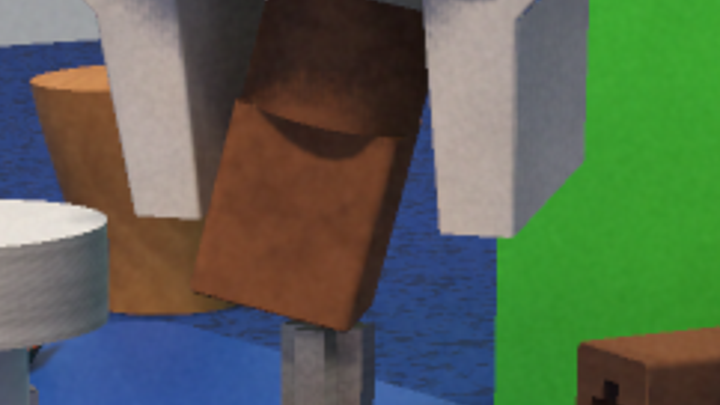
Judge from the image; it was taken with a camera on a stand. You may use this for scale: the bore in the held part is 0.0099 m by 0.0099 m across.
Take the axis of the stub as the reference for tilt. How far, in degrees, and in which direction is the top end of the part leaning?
14° to the right
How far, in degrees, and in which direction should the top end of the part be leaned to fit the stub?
14° to the left
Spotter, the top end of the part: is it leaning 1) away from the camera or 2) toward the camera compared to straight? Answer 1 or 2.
2
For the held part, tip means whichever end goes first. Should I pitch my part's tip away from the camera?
No.
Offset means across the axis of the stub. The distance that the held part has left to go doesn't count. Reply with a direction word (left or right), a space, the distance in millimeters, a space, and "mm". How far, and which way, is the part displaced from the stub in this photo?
left 5 mm
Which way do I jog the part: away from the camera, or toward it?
toward
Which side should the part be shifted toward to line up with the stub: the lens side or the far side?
the lens side
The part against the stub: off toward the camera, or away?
away
